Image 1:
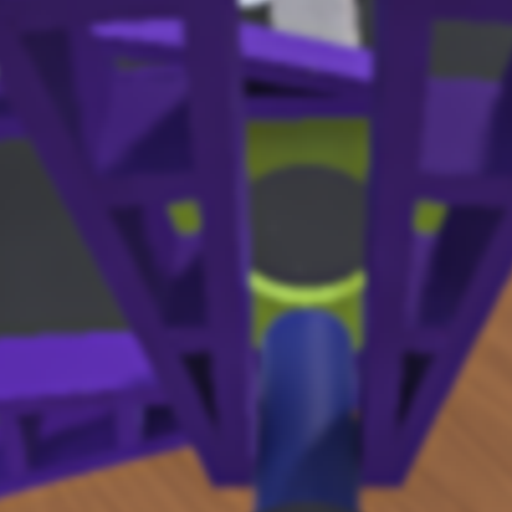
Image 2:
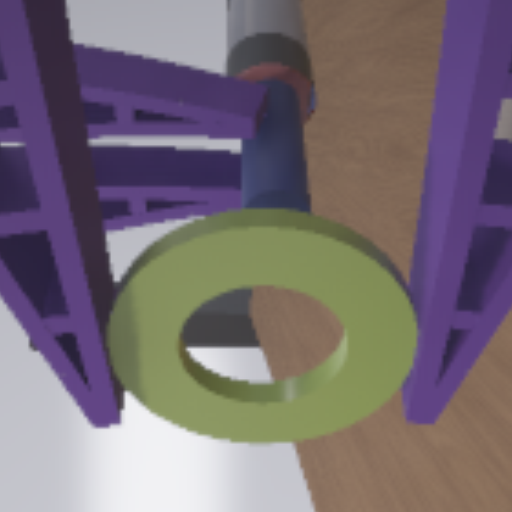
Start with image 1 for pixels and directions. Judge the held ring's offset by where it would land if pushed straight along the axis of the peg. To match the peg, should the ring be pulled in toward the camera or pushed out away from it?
Pushed out

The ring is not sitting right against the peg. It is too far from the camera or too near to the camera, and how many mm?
Too near to the camera, by 2.6 mm.

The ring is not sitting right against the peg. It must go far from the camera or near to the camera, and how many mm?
Far from the camera, by 2.6 mm.
